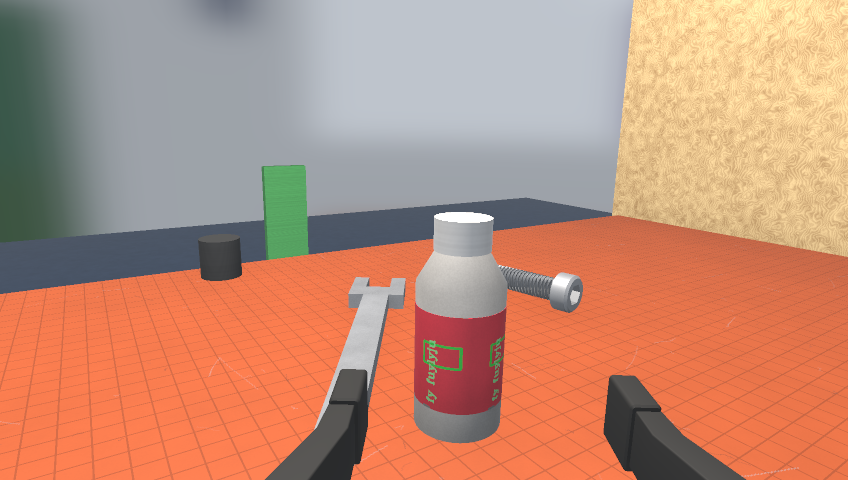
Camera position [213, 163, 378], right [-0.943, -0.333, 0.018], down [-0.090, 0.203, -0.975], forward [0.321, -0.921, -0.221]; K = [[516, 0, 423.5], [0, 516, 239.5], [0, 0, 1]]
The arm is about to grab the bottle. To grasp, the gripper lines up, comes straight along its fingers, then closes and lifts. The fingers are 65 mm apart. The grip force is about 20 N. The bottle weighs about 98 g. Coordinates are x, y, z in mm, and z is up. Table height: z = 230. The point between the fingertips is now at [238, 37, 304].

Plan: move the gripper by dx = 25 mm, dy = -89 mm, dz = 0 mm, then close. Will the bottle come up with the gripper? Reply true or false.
false

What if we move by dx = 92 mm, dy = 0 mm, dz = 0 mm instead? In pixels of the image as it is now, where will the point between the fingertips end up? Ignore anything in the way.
[213, 348]

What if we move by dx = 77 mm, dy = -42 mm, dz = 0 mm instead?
[320, 313]

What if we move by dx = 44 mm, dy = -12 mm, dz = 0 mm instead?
[361, 357]
